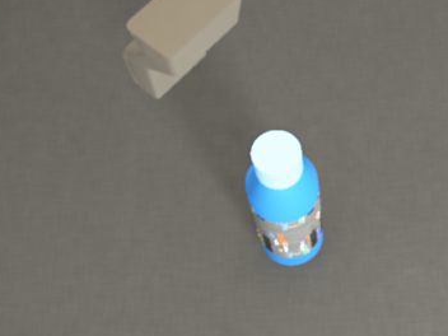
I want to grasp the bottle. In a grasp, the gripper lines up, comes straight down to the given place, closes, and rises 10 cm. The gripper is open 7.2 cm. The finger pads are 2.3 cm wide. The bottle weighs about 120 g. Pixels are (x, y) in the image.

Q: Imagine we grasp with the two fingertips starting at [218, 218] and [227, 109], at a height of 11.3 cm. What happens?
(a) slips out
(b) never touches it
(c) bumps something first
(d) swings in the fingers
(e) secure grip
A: b
